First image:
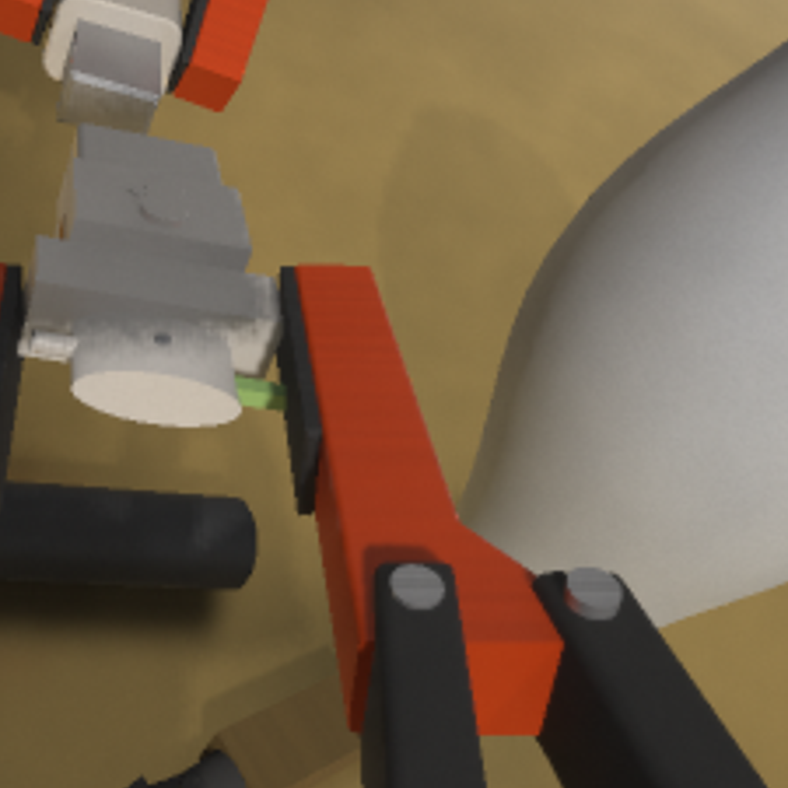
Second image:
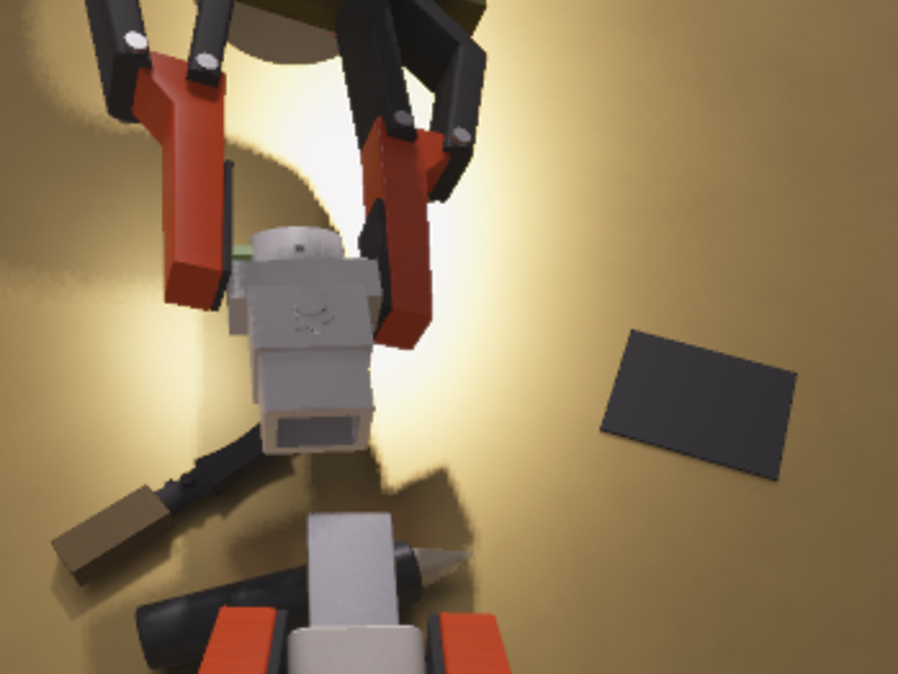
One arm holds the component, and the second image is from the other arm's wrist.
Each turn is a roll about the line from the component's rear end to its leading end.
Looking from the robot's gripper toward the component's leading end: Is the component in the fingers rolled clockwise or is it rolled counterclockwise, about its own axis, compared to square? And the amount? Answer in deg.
Clockwise, 14°
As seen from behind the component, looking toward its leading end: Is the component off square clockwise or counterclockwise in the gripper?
Clockwise
